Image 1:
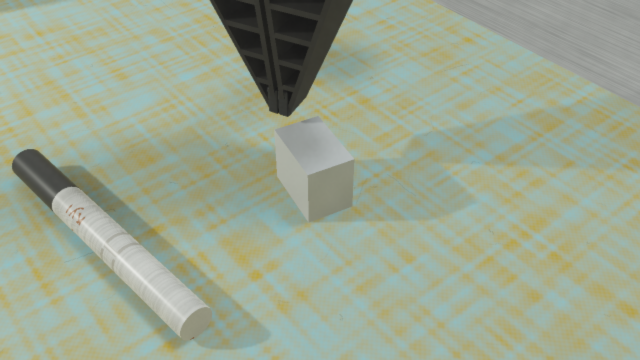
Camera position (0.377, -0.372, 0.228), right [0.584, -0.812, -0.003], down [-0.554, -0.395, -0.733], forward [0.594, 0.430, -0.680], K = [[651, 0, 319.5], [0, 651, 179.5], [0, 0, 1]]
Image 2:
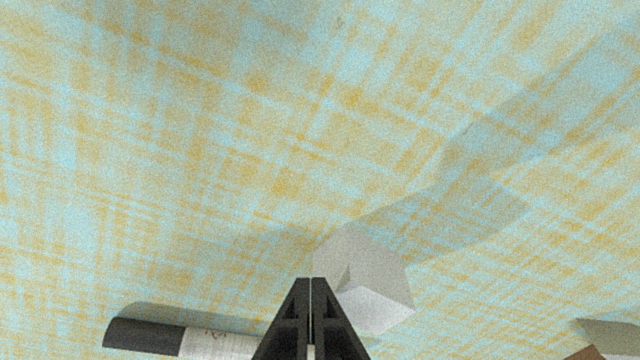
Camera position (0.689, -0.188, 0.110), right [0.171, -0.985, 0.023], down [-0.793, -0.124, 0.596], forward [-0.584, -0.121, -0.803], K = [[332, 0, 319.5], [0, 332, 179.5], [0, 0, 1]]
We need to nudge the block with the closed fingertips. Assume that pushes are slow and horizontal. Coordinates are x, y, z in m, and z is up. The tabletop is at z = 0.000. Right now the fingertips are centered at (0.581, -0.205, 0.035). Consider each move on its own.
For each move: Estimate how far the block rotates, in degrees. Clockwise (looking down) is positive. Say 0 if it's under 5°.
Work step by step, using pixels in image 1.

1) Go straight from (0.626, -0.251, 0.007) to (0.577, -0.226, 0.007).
Center of mass: (313, 168)
Path: (408, 135) to (317, 166)
Looking along the push, its line passes 0.009 m right of the center of mass.
Pushing on the right turns it counterclockwise.
Answer: -36

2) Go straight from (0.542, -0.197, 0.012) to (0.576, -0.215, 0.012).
Center of mass: (313, 168)
Path: (227, 175) to (299, 151)
Looking along the push, its line passes 0.018 m left of the center of mass.
Pushing on the left turns it clockwise.
Answer: 54
